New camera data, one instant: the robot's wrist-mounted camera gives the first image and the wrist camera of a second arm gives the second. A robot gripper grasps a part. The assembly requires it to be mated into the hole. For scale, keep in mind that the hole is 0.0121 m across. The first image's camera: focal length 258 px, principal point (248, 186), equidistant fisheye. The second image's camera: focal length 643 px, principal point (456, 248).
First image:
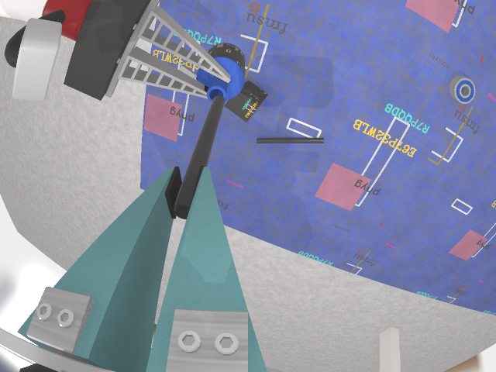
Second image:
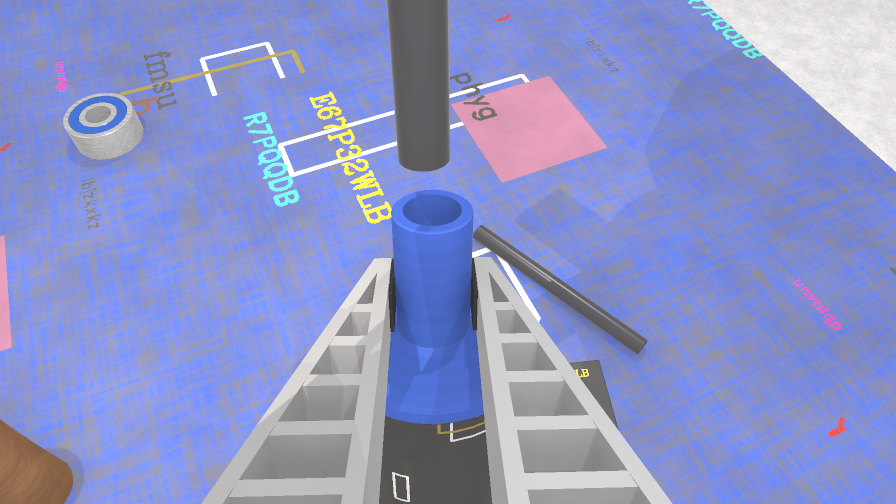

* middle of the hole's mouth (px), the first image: (216, 95)
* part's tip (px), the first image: (219, 101)
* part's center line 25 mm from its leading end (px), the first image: (214, 114)
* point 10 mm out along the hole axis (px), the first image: (215, 100)
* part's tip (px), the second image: (424, 157)
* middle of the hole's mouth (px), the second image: (432, 209)
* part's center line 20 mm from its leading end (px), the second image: (420, 61)
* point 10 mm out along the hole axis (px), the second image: (431, 166)
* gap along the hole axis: 10 mm
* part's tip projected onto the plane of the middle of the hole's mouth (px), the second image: (424, 201)
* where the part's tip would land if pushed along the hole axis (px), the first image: (220, 95)
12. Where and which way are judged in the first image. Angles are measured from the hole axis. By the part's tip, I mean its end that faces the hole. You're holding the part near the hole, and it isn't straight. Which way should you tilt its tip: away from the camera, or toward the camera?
toward
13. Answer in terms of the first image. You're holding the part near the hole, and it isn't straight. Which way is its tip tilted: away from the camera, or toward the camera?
away
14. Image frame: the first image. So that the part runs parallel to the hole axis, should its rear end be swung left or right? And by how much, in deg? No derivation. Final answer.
3° right
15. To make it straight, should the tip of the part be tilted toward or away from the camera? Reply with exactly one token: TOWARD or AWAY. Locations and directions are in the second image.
TOWARD
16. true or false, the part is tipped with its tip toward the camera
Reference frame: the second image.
false
